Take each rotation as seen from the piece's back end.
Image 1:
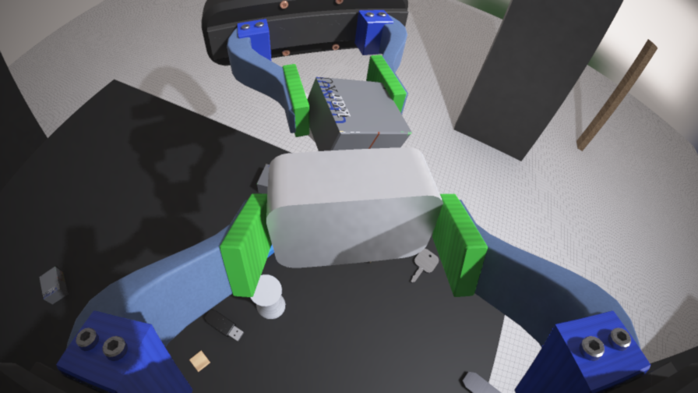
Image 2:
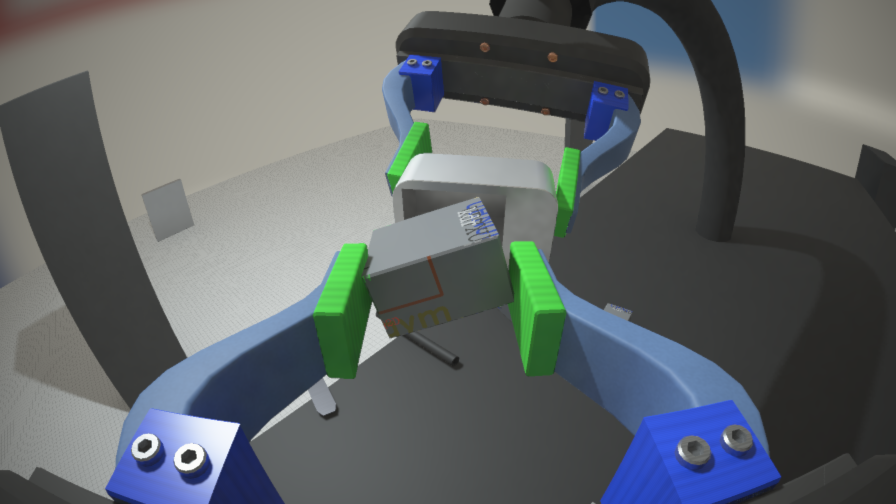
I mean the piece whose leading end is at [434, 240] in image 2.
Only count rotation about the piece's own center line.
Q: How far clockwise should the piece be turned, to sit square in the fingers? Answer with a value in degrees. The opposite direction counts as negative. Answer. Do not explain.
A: 17
